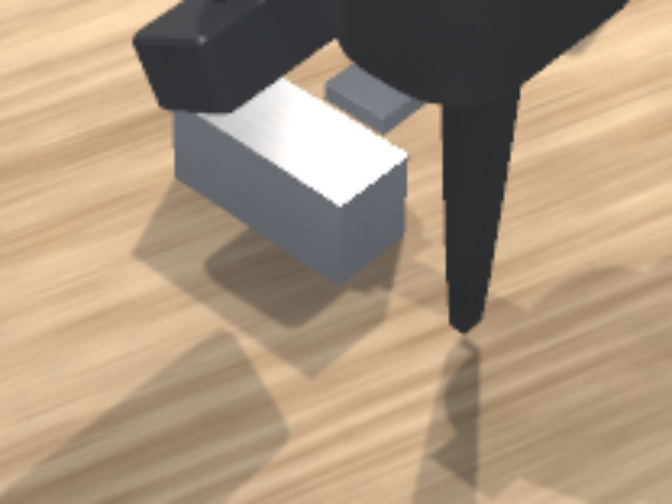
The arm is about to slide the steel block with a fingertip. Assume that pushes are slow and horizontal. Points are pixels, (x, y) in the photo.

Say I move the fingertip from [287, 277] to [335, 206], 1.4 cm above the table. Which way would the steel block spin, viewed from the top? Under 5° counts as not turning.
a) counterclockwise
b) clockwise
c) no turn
a
